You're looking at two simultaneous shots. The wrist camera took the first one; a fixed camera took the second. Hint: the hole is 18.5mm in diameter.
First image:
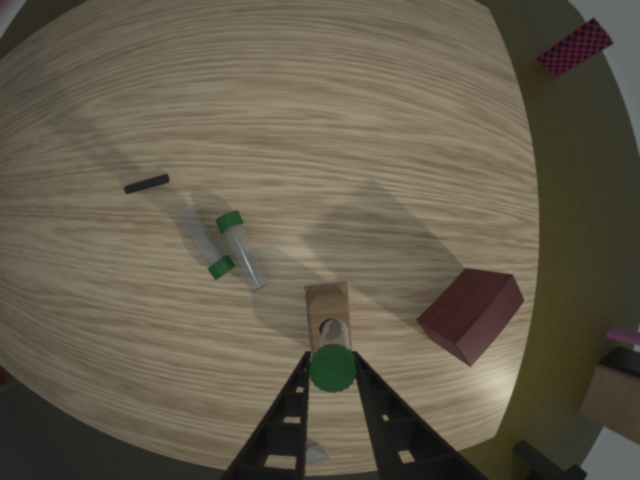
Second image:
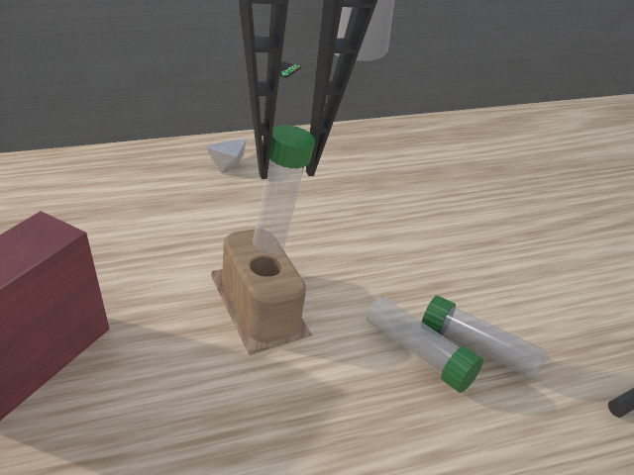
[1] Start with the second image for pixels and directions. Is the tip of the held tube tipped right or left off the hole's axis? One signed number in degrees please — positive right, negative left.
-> -5

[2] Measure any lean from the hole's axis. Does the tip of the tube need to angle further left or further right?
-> Further right

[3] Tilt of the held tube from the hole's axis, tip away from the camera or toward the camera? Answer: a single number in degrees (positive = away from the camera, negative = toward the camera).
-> 1

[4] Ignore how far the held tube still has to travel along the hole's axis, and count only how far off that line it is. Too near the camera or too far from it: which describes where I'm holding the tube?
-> Too near the camera.

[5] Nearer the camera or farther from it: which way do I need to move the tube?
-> Farther from it.

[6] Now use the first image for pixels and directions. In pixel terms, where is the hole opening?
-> [330, 329]

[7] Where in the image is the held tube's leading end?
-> [335, 330]

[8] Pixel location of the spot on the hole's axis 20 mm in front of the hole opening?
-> [332, 339]

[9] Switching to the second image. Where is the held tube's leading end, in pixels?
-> [268, 244]

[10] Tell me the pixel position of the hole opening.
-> [266, 265]

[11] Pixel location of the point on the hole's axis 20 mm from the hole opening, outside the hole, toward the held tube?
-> [268, 237]

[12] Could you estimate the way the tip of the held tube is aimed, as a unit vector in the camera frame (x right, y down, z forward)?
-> [-0.22, 0.78, 0.59]

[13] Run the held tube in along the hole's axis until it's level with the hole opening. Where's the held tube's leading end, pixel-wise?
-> [265, 273]

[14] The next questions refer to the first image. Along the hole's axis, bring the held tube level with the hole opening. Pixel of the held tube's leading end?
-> [333, 321]
